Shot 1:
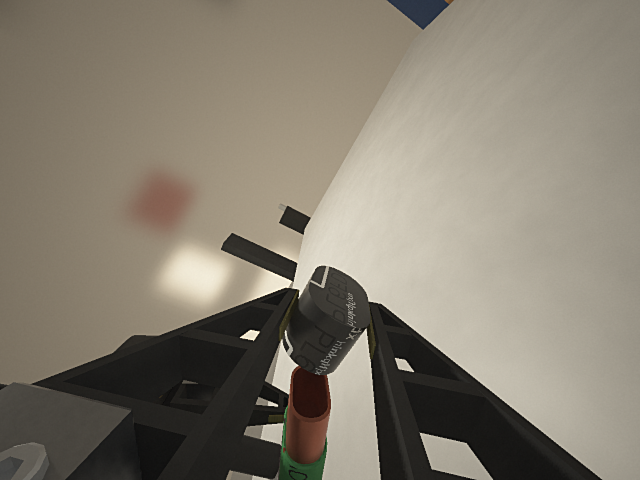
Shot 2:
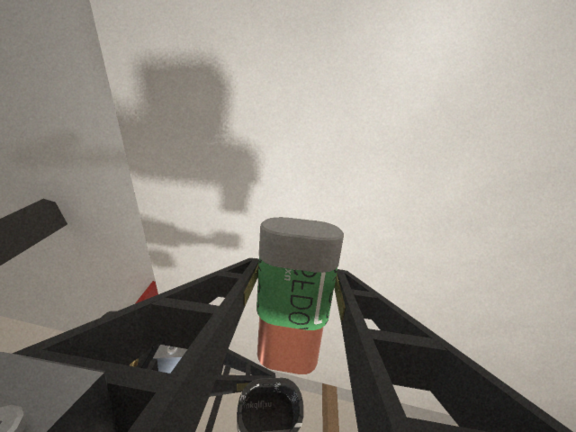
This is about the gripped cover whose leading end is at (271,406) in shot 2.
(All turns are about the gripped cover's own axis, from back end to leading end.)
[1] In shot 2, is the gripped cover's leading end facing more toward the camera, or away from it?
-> toward
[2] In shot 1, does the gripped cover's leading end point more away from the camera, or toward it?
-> away
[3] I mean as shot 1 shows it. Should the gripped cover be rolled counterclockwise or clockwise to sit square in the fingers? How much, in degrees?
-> 0°
